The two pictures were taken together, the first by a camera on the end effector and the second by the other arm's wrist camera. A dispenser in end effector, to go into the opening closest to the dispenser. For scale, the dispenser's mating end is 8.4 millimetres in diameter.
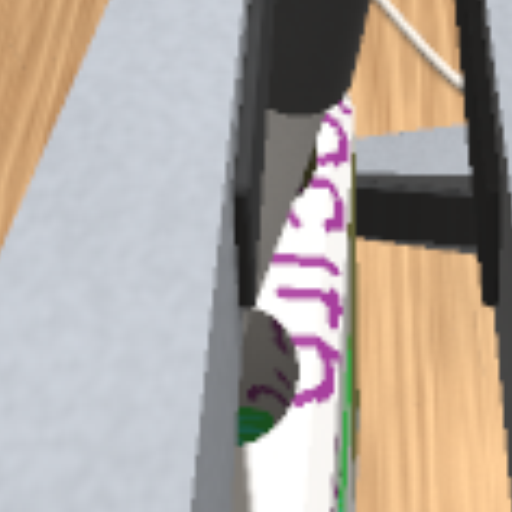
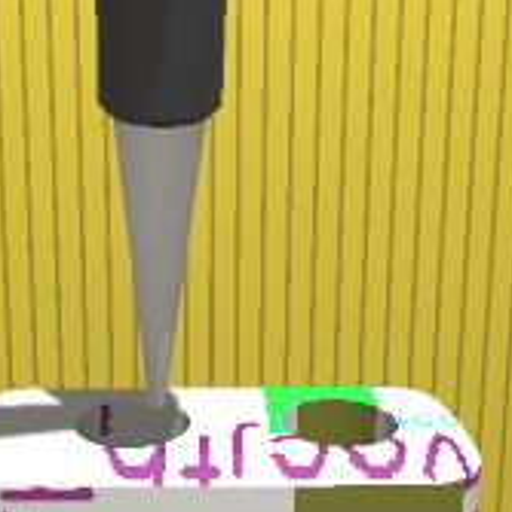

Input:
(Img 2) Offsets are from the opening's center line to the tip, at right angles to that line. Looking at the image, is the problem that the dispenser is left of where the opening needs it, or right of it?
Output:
It's right of it.
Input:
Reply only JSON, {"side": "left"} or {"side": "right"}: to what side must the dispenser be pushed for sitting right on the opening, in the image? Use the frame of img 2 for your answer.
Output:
{"side": "left"}
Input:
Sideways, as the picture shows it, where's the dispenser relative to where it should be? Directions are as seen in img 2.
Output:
Too far right
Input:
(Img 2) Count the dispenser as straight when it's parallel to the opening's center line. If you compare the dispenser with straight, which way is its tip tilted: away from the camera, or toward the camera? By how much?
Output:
Away from the camera, 11 degrees
